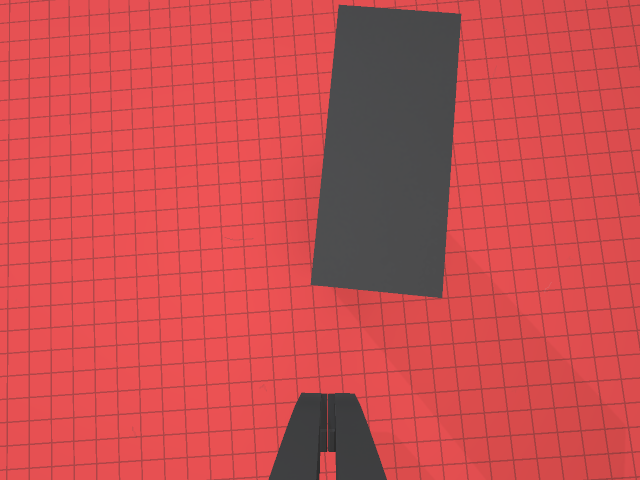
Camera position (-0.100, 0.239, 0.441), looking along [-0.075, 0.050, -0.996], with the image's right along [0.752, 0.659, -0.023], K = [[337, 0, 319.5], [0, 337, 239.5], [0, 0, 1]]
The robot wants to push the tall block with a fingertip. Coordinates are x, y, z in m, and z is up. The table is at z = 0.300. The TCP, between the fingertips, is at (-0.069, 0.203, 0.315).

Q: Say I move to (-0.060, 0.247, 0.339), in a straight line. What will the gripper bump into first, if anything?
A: Nothing

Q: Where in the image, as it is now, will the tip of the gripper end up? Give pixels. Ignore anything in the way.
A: (449, 338)
